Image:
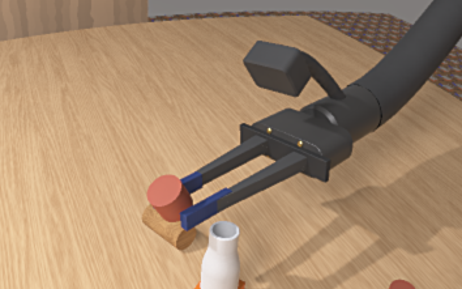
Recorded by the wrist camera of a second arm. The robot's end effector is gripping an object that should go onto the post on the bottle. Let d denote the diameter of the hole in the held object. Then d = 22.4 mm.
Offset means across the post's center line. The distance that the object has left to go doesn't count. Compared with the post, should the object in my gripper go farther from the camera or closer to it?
It should go closer to the camera.

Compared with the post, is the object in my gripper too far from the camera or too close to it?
It's too far from the camera.

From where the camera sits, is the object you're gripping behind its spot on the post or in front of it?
Behind

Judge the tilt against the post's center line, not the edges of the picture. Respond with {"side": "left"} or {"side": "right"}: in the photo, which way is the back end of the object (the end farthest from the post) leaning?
{"side": "left"}

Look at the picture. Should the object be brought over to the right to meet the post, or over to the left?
right

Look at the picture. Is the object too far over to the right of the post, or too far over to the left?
left

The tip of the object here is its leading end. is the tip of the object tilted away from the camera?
yes

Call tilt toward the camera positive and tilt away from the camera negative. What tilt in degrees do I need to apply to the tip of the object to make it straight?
+21°
